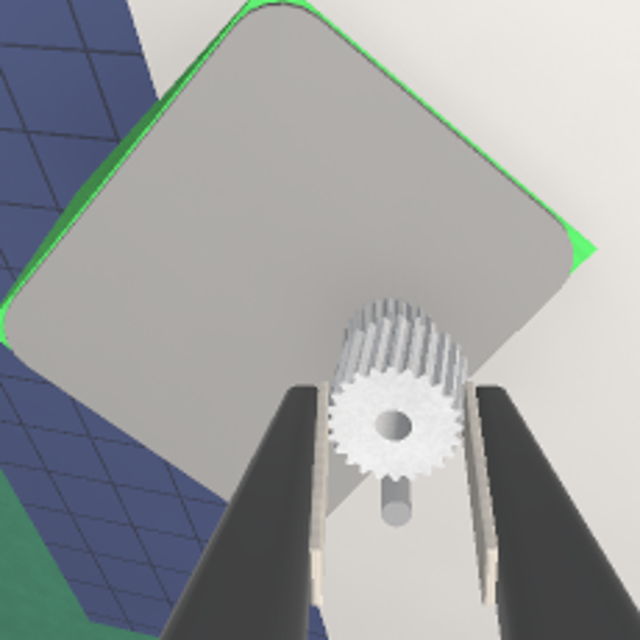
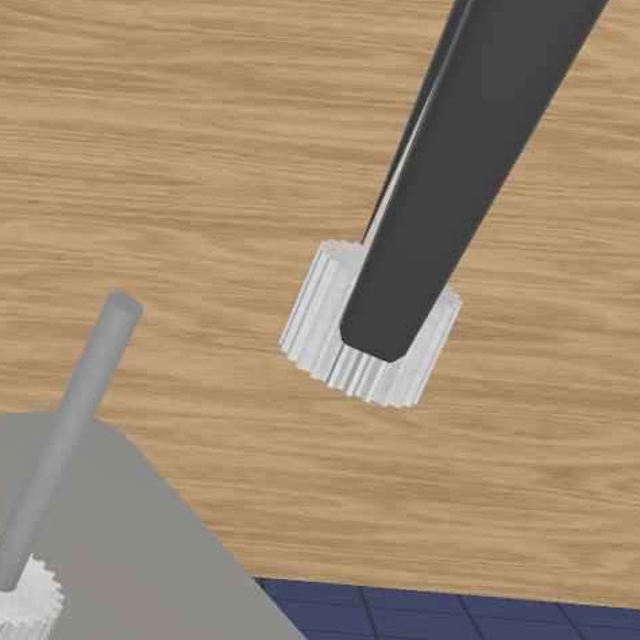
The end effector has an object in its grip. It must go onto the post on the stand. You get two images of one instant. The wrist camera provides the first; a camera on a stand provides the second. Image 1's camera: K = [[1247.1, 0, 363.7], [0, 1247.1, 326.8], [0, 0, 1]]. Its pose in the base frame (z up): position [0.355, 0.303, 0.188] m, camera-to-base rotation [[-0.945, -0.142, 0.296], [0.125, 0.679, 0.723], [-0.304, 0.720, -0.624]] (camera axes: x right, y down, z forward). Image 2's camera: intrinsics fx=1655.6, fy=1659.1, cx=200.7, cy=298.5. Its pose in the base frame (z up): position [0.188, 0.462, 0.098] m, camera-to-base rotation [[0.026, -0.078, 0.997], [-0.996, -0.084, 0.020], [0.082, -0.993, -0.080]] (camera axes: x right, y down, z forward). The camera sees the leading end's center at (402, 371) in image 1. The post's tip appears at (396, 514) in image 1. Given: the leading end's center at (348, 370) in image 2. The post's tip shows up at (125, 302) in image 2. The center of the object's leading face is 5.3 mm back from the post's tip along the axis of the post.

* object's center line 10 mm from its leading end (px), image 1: (396, 408)
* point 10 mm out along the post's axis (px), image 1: (397, 551)
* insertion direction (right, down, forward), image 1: [0.00, -0.46, 0.89]
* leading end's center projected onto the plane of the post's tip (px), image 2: (331, 402)
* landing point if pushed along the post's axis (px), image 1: (401, 354)
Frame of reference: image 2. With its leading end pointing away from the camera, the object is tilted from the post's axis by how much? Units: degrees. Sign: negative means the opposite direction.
-7
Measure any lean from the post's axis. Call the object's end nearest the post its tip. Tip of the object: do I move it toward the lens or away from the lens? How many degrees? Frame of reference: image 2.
Away from the lens, 7°
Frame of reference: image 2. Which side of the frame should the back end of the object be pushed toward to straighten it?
Right
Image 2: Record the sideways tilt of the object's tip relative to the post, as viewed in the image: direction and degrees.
Right, 4°
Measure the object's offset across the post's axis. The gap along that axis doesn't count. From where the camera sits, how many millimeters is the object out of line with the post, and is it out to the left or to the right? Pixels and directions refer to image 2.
30.3 mm, to the right
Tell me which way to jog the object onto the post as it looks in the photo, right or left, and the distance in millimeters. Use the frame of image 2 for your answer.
Left, 30.3 millimeters
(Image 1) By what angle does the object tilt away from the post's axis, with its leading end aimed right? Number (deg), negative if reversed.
7
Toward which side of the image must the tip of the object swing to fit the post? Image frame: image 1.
Left
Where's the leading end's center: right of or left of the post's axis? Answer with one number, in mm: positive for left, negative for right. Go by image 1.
-2.0
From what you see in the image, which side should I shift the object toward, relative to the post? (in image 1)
The left
